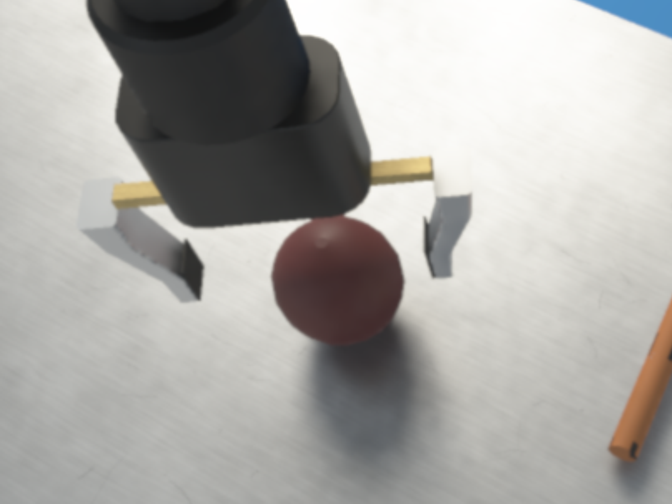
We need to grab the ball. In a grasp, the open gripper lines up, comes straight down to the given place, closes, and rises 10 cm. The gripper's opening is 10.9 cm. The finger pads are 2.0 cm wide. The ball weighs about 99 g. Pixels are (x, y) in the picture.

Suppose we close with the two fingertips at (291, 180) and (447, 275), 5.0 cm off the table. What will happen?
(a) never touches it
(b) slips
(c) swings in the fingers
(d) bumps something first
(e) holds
b
